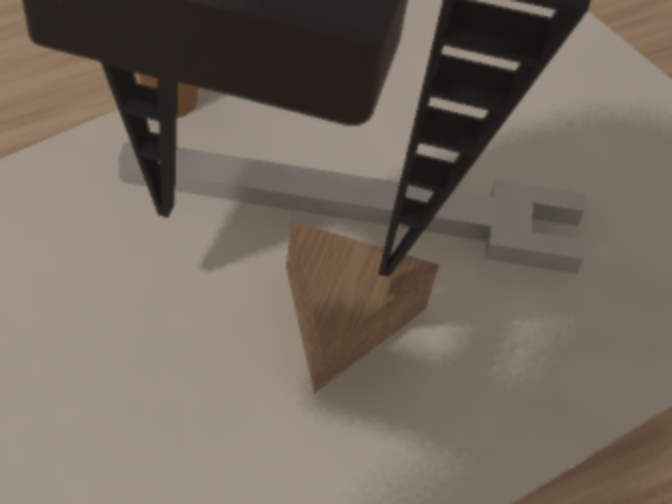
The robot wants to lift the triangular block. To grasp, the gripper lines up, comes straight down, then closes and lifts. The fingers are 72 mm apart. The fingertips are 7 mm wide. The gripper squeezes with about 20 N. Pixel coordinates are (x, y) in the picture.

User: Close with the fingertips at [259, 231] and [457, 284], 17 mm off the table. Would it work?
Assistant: Yes.
